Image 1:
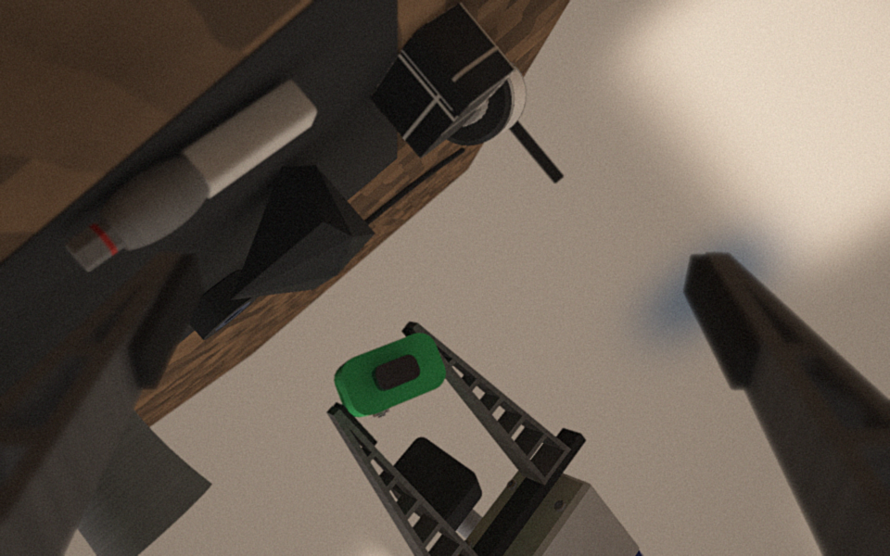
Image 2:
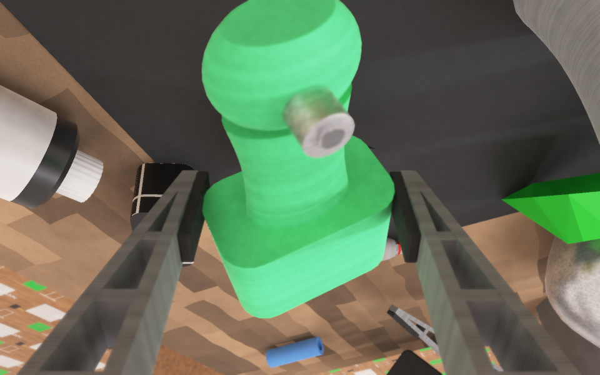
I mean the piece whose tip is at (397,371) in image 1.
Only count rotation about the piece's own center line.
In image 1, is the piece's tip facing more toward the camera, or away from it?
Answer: toward
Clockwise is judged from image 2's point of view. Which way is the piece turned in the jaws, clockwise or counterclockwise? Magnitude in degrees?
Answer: counterclockwise, 26°
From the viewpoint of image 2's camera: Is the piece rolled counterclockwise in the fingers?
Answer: yes
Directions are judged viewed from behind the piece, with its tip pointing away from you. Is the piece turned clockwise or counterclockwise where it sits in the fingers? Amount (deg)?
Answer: counterclockwise, 26°
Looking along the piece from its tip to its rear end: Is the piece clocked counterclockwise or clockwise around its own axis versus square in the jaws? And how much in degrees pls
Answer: clockwise, 26°
